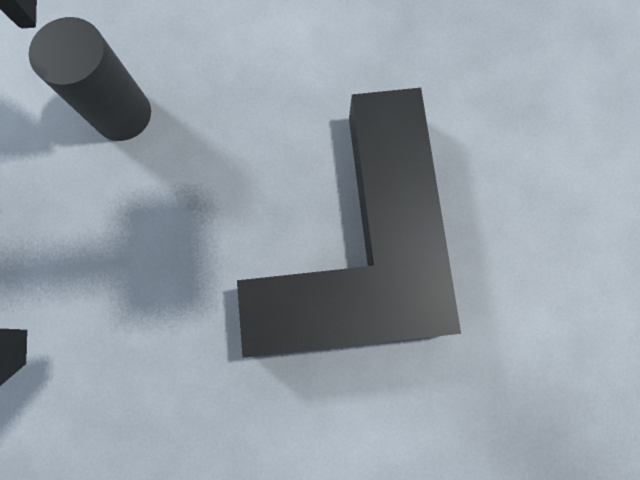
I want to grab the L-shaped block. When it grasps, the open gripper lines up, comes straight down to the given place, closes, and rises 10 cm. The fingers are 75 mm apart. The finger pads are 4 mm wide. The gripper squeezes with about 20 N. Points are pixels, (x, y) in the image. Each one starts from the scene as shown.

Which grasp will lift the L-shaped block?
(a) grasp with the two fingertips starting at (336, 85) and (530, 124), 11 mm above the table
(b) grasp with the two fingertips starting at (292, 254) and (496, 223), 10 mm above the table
(b)

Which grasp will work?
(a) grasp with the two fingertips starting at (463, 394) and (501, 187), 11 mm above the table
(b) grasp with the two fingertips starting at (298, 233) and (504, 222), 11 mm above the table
(b)

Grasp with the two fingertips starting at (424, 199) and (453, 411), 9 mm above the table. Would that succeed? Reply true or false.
false
